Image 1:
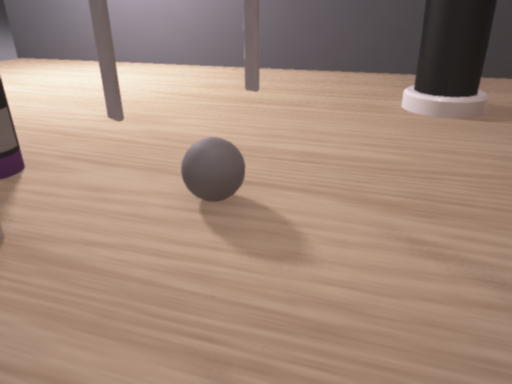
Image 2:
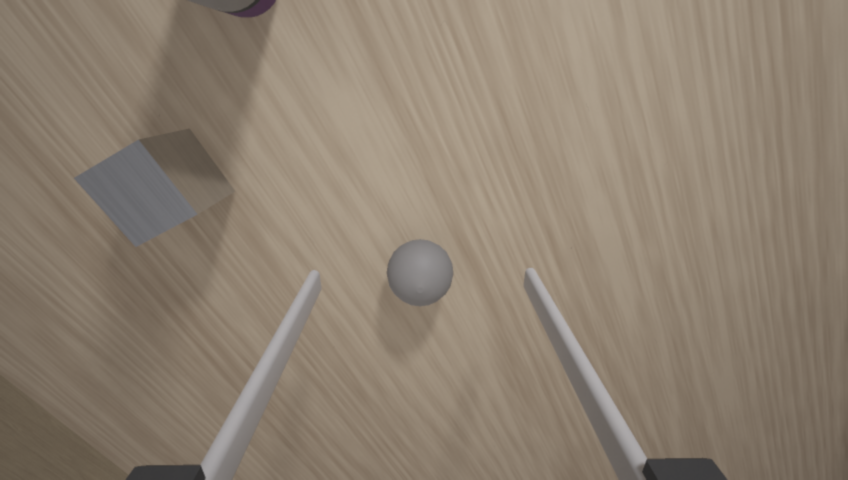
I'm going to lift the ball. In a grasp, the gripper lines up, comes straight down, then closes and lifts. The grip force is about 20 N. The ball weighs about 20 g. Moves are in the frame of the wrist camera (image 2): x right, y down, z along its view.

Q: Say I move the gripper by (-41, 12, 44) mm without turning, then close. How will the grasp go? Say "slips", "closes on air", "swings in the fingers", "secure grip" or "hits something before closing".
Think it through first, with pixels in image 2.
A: Open fingertips: (273, 291) and (435, 289)
Their height above the table: 22 mm
Way in: a finger hits the ball at (438, 294).
Answer: hits something before closing

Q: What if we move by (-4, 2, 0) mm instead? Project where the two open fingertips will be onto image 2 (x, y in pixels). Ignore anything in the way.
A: (313, 283) and (516, 281)

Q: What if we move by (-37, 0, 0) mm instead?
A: (245, 280) and (447, 278)

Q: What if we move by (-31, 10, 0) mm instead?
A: (255, 301) and (458, 298)

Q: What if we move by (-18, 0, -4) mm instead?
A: (279, 281) and (487, 279)
